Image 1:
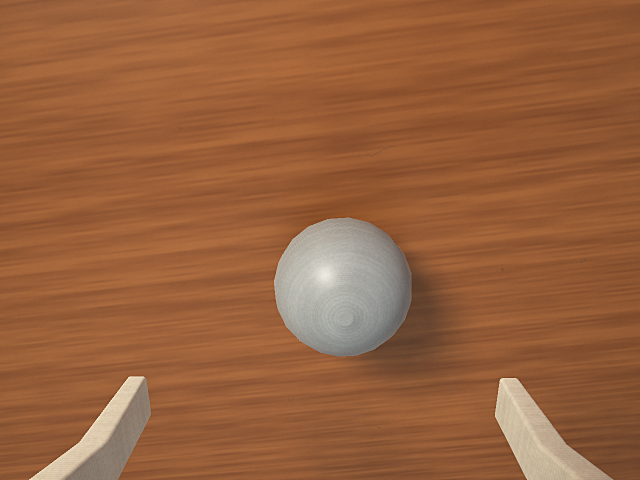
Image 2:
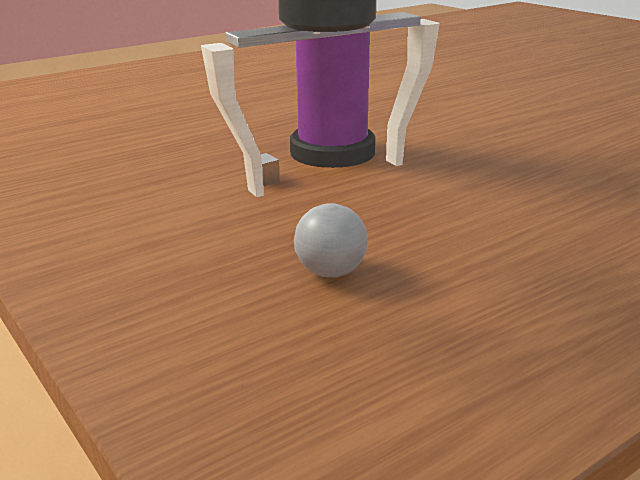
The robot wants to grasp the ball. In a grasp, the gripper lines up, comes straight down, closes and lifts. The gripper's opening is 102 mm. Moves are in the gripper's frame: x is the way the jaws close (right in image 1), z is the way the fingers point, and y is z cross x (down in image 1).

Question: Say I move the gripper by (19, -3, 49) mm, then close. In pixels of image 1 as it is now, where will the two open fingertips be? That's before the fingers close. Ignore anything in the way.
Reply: (240, 310) and (505, 310)

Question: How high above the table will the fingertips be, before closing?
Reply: 33 mm

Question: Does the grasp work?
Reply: Yes

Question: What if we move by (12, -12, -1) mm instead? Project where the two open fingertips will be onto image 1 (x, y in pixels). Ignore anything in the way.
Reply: (186, 363) and (546, 364)

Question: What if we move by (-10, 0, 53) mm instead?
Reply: (169, 311) and (426, 312)

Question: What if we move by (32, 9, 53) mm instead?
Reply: (275, 331) and (529, 332)

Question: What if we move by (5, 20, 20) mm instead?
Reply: (190, 409) and (486, 410)

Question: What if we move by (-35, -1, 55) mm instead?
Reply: (108, 307) and (362, 308)
